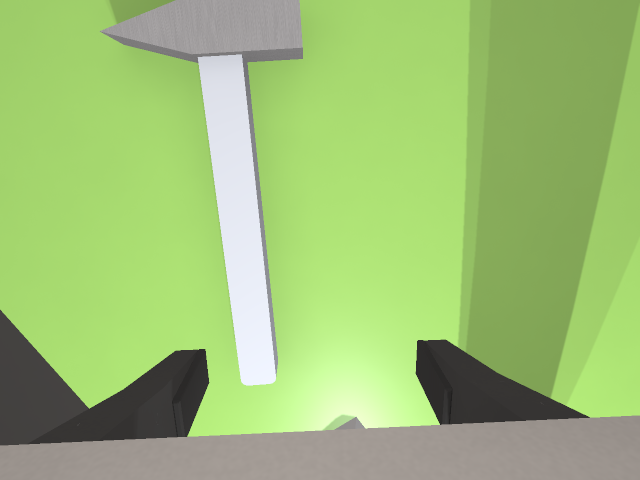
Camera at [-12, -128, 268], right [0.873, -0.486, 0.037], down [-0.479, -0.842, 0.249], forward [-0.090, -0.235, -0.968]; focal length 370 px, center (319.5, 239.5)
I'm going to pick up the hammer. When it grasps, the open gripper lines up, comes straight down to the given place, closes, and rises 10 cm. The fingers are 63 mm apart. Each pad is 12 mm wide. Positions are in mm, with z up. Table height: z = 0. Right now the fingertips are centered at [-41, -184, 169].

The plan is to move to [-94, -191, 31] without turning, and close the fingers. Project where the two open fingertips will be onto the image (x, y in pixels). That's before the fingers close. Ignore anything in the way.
[199, 290] and [292, 286]

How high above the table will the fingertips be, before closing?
31 mm

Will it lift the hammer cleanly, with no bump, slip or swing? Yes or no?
No

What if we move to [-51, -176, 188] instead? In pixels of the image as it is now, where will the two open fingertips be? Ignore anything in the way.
[138, 401] and [390, 390]
